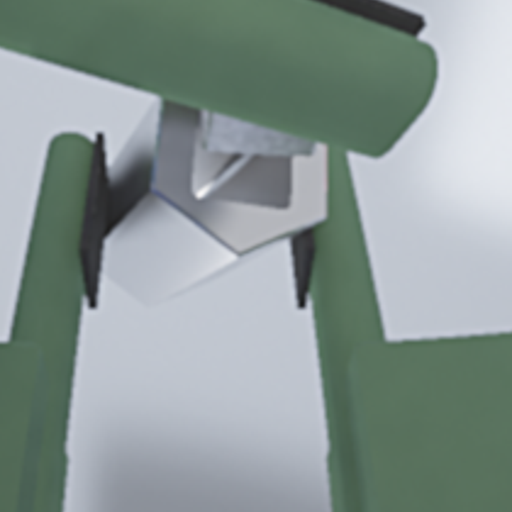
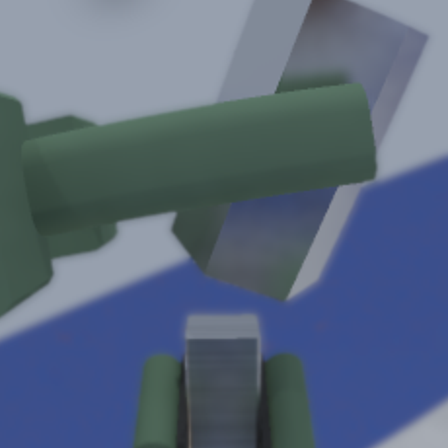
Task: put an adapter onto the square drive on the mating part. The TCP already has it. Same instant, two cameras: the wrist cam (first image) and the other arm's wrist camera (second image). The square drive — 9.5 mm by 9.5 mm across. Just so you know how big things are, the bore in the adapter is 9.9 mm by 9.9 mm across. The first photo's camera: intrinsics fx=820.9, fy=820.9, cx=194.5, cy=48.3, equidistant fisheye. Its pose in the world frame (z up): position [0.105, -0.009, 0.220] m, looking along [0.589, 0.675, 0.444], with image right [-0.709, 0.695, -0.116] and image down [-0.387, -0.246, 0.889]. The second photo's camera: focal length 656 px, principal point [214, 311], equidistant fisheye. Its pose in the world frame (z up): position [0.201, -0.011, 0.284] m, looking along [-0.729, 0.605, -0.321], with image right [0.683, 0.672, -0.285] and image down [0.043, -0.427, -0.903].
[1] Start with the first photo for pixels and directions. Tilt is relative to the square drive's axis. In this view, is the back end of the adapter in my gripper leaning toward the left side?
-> Yes
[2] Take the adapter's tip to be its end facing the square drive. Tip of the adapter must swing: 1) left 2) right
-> 1
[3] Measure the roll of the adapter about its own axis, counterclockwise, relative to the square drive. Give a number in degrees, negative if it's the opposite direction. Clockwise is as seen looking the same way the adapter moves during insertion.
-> 0
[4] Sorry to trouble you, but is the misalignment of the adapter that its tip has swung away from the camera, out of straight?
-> No
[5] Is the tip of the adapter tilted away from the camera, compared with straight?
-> No
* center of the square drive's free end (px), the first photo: [256, 111]
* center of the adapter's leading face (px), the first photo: [245, 154]
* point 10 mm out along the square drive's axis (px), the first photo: [241, 184]
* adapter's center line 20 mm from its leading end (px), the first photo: [185, 207]
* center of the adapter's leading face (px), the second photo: [244, 257]
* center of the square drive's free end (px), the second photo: [222, 325]
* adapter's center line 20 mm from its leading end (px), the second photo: [304, 112]
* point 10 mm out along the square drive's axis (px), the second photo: [221, 250]
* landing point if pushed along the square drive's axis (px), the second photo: [244, 324]
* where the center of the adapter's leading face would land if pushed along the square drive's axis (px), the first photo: [259, 87]
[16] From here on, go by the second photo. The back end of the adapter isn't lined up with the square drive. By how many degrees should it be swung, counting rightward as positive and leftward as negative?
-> -20°
